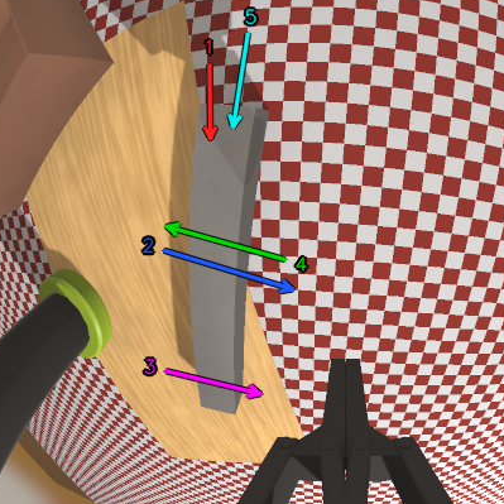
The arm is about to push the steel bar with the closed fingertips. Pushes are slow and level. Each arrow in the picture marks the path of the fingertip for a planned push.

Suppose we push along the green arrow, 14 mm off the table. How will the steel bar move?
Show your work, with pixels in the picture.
The push goes from (284, 259) to (167, 226).
In the picture, it goes mostly left.
The center of mass is at (219, 285).
The push's line passes above the center of mass.
Pushing left, above the center of mass, turns it counterclockwise.
Answer: It slides, and turns counterclockwise by about 30° (seen from above).
